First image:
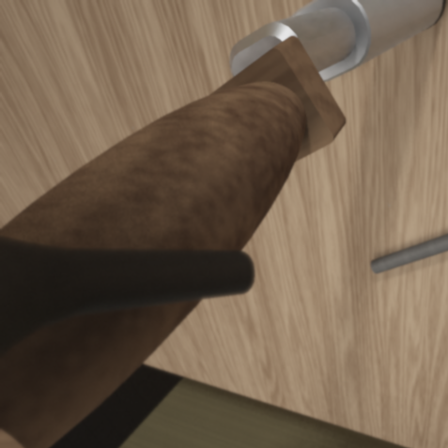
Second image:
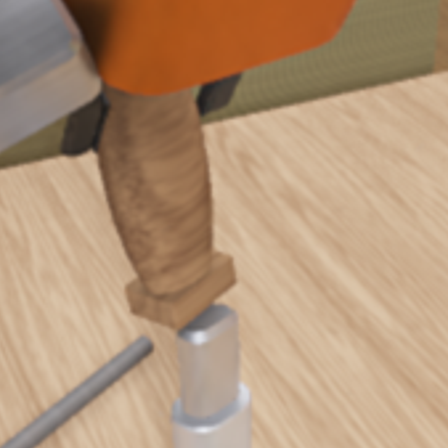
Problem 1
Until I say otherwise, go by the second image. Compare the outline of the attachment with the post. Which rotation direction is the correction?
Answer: Clockwise
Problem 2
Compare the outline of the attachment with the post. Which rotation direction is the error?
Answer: Counterclockwise
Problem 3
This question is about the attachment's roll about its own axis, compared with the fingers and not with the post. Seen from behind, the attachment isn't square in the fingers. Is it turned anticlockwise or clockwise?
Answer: anticlockwise
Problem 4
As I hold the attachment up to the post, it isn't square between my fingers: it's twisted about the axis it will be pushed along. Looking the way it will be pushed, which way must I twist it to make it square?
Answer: Clockwise
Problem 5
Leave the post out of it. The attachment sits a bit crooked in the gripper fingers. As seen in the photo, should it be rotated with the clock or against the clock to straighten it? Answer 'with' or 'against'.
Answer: with
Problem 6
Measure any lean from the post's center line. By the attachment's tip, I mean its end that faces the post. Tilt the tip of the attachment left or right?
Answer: Left
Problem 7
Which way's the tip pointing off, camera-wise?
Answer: Toward the camera.
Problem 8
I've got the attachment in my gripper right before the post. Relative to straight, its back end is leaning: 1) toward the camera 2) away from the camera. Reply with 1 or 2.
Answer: 2
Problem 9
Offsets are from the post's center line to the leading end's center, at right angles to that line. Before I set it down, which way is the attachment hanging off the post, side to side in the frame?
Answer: Left
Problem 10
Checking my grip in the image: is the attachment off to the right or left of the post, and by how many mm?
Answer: Left, 6.0 mm
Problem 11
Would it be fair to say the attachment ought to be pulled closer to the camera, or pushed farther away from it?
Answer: pulled
